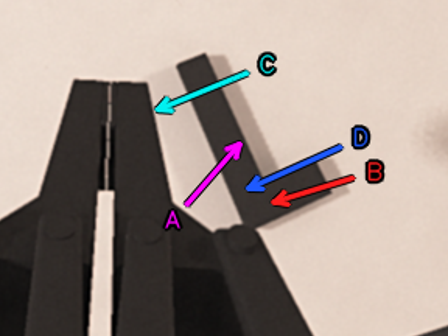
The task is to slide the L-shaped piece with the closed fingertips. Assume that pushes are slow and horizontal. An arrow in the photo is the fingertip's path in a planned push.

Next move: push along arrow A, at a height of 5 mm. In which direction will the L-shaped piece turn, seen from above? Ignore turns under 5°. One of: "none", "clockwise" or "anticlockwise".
none
